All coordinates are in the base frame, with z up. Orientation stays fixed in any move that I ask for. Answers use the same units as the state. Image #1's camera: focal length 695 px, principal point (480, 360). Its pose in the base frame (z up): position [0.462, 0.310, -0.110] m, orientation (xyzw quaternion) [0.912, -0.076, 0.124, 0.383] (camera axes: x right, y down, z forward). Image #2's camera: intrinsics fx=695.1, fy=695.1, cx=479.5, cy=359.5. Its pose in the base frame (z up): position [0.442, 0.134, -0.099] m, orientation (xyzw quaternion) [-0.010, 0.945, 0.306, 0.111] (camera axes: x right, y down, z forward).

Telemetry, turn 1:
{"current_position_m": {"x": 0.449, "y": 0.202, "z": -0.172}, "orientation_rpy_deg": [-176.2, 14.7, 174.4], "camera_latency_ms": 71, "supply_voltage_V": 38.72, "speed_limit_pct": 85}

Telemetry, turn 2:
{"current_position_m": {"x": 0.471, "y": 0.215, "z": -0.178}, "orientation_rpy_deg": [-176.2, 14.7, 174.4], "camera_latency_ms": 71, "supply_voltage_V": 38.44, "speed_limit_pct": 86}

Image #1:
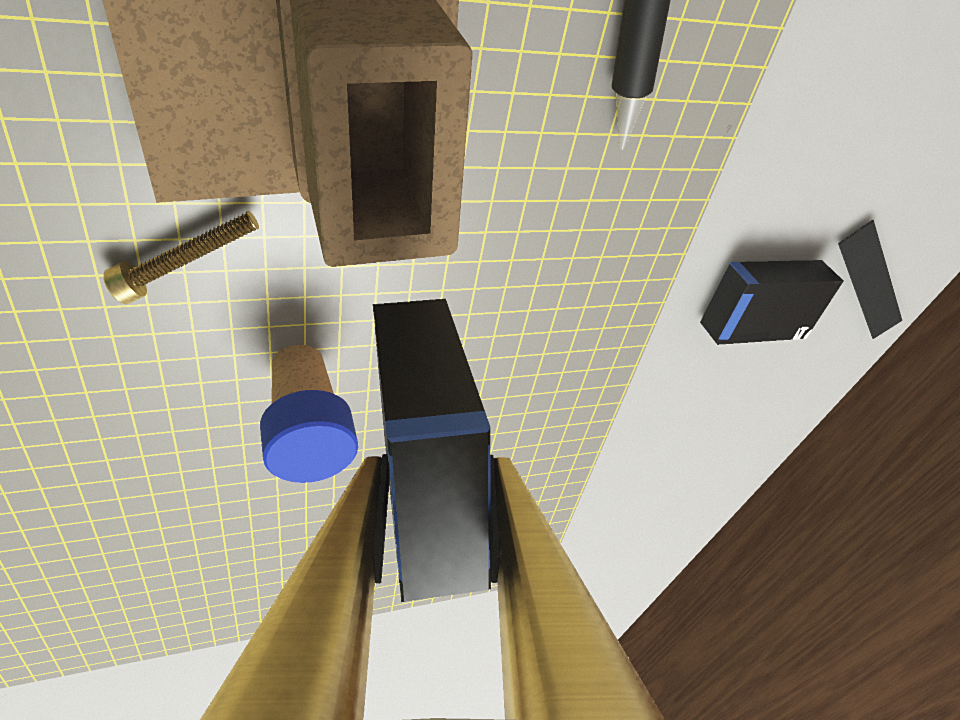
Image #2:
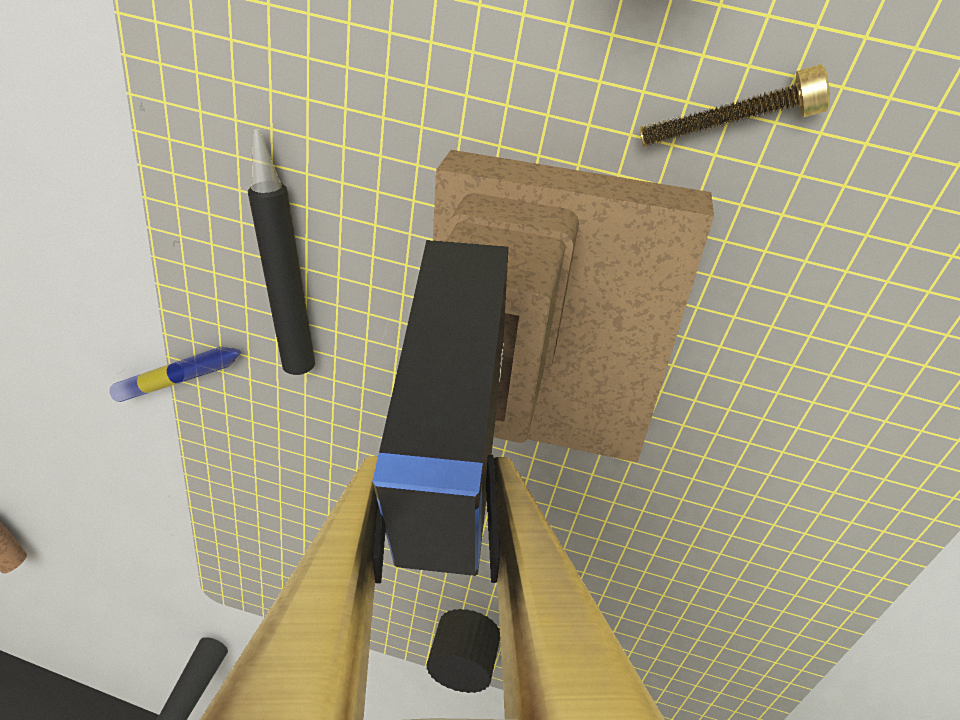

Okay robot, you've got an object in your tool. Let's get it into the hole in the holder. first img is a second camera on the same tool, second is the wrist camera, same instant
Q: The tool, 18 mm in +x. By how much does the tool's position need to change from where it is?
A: {"x": 0.018, "y": 0.000, "z": 0.000}
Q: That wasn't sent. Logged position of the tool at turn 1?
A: {"x": 0.449, "y": 0.202, "z": -0.172}
